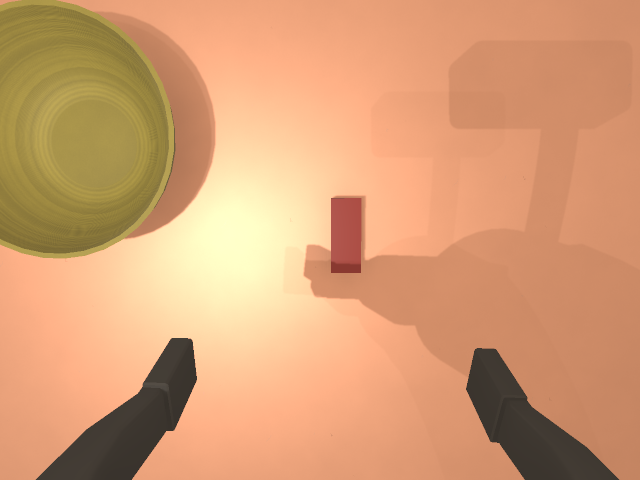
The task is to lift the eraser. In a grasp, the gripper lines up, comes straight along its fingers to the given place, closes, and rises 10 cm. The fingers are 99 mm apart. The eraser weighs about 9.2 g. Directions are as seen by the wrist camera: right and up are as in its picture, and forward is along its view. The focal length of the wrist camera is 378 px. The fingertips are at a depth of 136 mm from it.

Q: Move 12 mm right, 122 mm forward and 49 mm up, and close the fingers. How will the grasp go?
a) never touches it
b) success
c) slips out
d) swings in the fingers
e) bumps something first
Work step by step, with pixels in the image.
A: Open fingertips: (271, 232) and (416, 236)
Their height above the table: 8 mm
Way in: clear.
The fingers overlap it by 5 mm from their tips.
Width at the pads: 20 mm
Once gripped, the pads press on it head-on.
Weight: about 9.2 g
Center of mass: (345, 235)
The pads can hold that.
Answer: b

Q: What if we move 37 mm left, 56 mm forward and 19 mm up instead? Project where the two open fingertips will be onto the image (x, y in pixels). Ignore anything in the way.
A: (159, 288) and (353, 294)

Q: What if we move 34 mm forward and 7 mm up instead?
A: (220, 319) and (439, 326)

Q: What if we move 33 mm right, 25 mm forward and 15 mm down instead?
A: (292, 375) and (524, 383)

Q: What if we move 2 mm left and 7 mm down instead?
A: (191, 378) and (465, 387)

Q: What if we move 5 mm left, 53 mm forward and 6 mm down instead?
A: (221, 338) and (418, 344)

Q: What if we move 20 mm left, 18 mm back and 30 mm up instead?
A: (111, 280) and (426, 291)

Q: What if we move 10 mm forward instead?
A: (204, 351) and (459, 360)

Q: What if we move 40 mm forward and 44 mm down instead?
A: (223, 425) and (435, 433)
